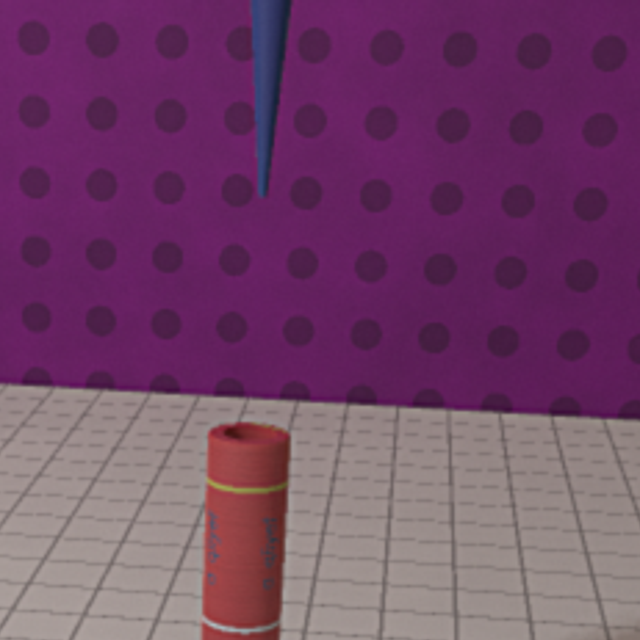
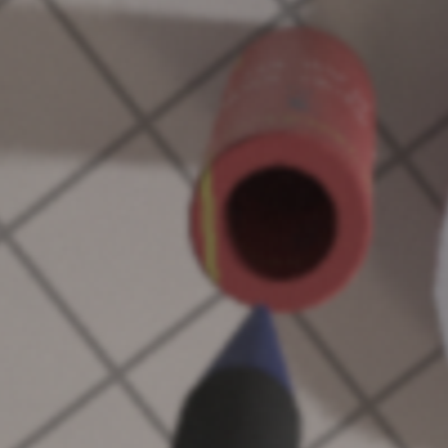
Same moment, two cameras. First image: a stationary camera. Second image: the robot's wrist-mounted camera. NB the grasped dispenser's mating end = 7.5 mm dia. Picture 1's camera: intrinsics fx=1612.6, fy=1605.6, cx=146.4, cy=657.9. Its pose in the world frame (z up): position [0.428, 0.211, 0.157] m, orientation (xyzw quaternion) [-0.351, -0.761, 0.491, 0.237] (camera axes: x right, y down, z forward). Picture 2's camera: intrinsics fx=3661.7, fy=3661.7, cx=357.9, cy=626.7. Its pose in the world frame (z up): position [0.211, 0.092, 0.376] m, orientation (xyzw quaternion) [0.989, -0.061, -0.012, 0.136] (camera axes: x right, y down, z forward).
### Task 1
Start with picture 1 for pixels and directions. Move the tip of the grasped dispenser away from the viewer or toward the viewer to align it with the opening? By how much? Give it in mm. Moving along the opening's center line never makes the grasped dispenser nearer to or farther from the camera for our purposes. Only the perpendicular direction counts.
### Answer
0.2 mm away
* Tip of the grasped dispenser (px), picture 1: [262, 196]
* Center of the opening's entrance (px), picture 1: [249, 433]
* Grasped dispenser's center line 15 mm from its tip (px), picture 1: [266, 104]
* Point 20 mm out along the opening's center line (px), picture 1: [254, 323]
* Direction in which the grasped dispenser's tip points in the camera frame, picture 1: [-0.02, 0.92, 0.40]
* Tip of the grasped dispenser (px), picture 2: [260, 313]
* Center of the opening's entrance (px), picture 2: [279, 223]
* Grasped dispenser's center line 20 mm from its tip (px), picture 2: [249, 371]
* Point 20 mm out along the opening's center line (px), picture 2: [272, 266]
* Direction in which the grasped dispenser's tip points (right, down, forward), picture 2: [0.01, -0.27, 0.96]
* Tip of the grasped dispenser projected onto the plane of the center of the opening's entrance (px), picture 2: [276, 217]
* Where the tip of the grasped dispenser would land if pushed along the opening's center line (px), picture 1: [252, 433]
